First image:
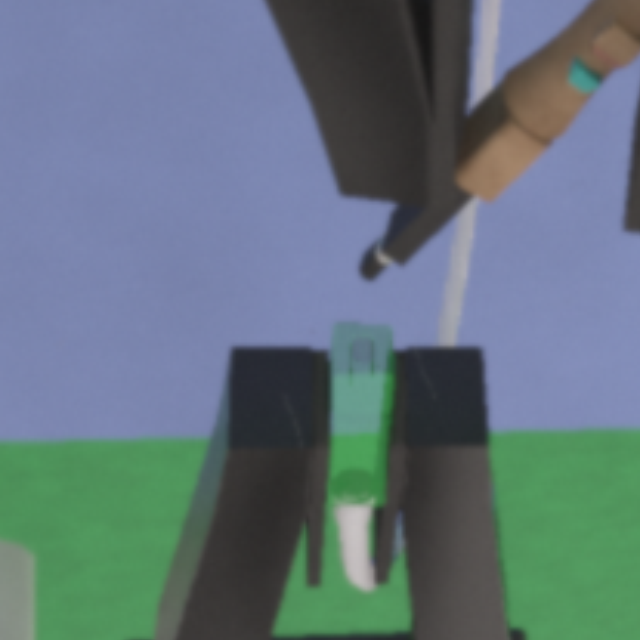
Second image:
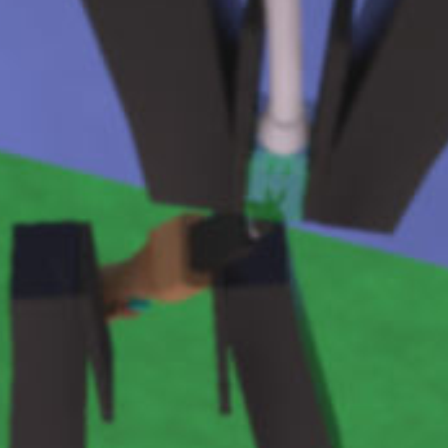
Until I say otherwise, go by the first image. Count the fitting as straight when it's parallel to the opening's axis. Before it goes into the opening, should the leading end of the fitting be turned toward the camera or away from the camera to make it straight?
toward
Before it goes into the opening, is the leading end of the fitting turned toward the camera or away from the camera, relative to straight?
away
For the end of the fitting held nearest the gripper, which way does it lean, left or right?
right
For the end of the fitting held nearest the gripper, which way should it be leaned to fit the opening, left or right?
left
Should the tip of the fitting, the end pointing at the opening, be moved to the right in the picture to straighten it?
Yes
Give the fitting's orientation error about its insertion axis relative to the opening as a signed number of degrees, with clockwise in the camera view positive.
11°
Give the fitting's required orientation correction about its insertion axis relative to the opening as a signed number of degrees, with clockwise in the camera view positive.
-11°
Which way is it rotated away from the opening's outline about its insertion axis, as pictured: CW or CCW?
CW
